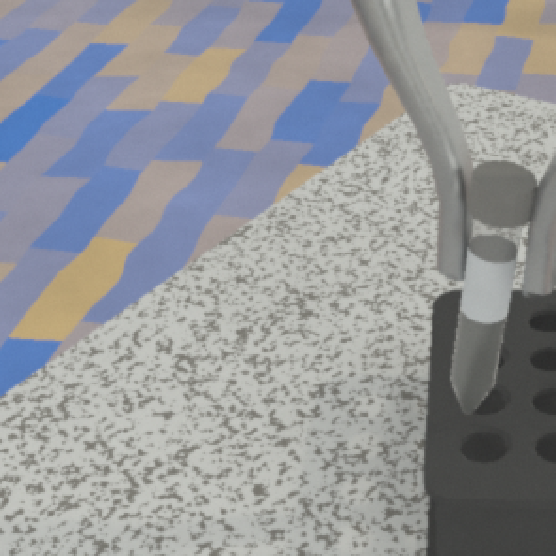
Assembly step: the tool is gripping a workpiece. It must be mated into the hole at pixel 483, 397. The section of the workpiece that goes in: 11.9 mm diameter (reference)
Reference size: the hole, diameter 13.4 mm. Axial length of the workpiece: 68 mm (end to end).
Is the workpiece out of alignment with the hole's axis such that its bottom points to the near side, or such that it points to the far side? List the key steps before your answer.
If it were straight, the workpiece would be seen about 53° from end-on
It's seen about 50° from end-on
Its top leans 53 - 50 = 3° to the near side, so its bottom points to the far side
Answer: far side

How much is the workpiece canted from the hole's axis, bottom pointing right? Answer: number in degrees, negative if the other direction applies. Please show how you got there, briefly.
Bottom at [467, 411]
50 mm back along its center line: [493, 250]
If it were straight, that would be at [468, 242]
The difference has a component of 25.0 px right
At about 4.17 px/mm, that's 25.0 / 4.17 = 6.0 mm
Its top leans asin(6.0 / 50) = 7° that way, so its bottom points left
Answer: -7

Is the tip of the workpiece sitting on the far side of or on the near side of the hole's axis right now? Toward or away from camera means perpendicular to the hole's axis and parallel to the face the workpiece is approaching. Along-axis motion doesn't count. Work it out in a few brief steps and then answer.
Bottom at [467, 411], hole at [483, 397]
Gap along the axis ≈ 5.5 mm
Pushed straight in, it lands at [467, 426]
Its miss has a component of 29.6 px to the near side
Scale that way ≈ 2.16 px/mm
Offset = 29.6 / 2.16 = 13.7 mm
Answer: near side
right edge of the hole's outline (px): [506, 397]
